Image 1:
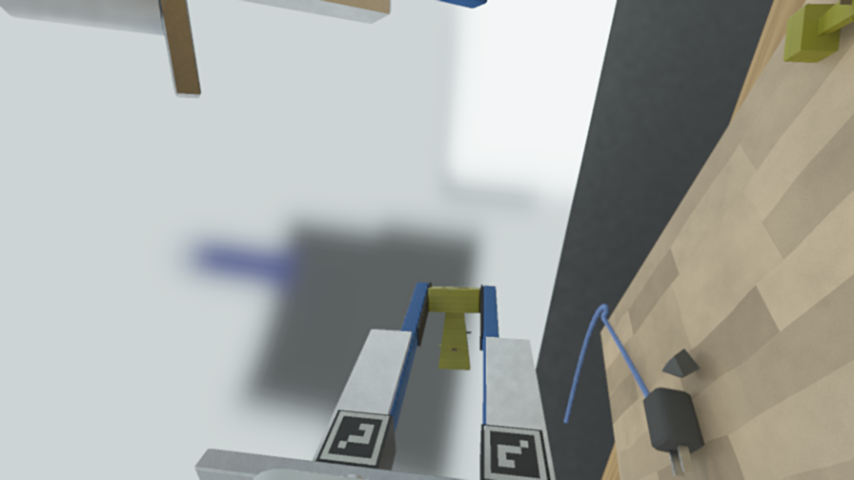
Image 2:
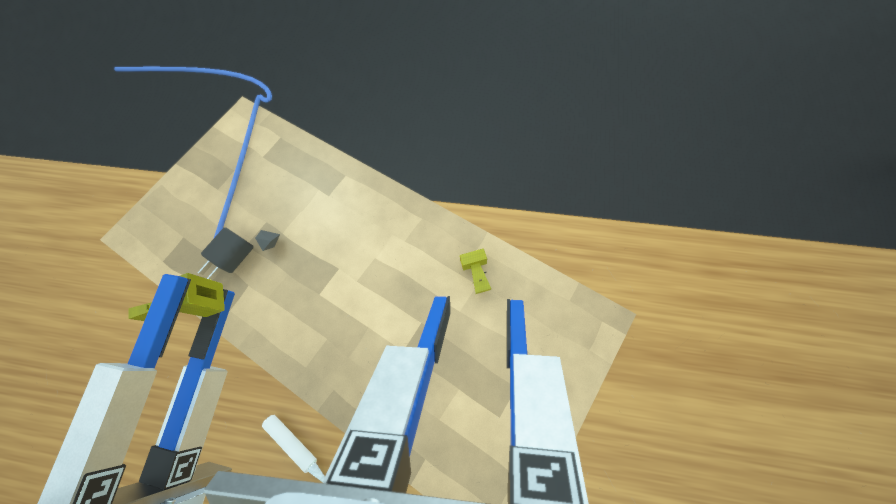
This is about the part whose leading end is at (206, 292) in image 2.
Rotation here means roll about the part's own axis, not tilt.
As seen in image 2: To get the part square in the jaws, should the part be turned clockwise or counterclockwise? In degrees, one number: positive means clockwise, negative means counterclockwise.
-1
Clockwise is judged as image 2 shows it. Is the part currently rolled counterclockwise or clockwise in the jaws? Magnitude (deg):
Clockwise, 1 degree
